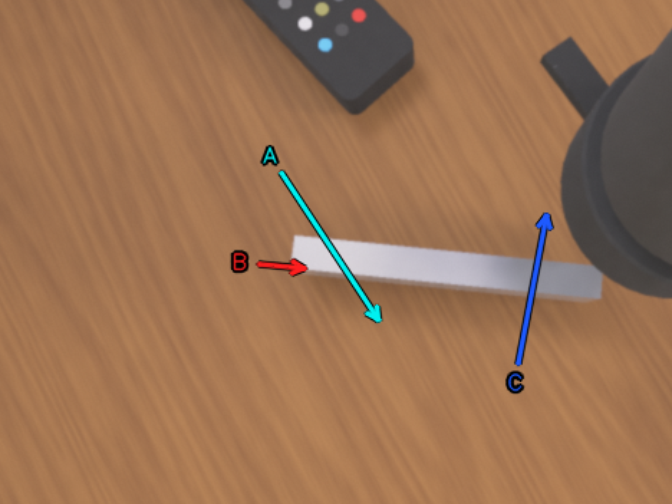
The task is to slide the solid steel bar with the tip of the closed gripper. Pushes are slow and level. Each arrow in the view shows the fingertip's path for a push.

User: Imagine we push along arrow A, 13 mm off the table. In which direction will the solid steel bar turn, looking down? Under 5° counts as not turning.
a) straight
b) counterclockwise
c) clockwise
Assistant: b
